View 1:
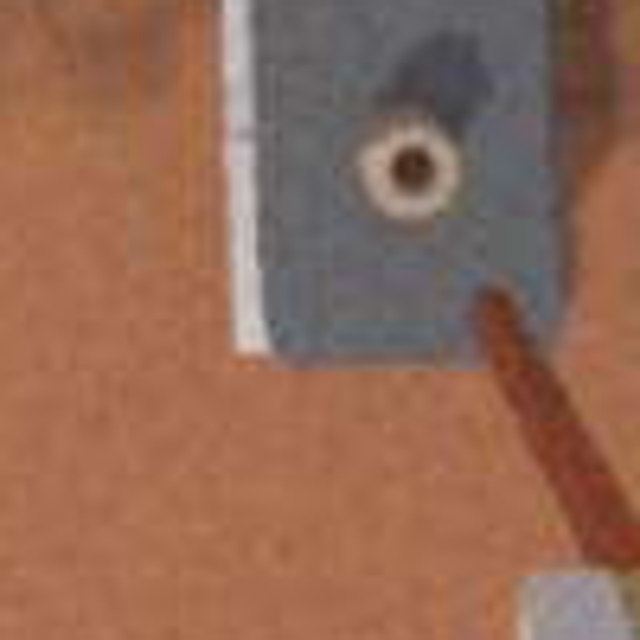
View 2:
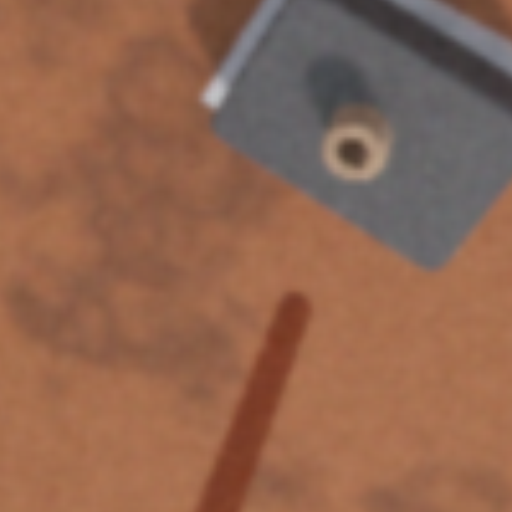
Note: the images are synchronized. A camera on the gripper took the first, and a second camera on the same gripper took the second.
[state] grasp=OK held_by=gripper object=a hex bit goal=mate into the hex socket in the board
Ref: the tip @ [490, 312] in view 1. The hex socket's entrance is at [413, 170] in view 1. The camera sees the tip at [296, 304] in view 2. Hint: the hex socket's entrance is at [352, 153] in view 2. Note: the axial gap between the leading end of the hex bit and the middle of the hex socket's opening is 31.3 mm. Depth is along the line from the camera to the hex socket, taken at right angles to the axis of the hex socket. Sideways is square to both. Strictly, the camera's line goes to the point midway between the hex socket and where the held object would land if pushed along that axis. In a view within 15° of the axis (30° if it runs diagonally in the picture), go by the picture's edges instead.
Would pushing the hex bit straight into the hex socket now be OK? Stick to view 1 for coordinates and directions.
Yes. It's lined up and straight, so slide it straight in.
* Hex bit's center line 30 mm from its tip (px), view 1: [617, 548]
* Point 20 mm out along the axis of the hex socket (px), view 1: [458, 254]
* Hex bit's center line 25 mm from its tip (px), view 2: [230, 477]
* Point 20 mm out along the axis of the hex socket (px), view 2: [319, 243]
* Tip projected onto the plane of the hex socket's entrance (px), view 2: [351, 152]
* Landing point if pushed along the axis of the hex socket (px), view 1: [413, 168]

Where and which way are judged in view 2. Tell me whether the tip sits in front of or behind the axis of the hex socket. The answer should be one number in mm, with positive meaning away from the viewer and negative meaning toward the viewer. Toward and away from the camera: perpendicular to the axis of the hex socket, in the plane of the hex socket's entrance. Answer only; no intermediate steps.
0

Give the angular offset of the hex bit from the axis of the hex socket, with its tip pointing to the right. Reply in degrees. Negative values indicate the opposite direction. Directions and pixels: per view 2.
0

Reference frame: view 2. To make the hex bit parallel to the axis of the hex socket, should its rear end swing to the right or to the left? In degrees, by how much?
0°
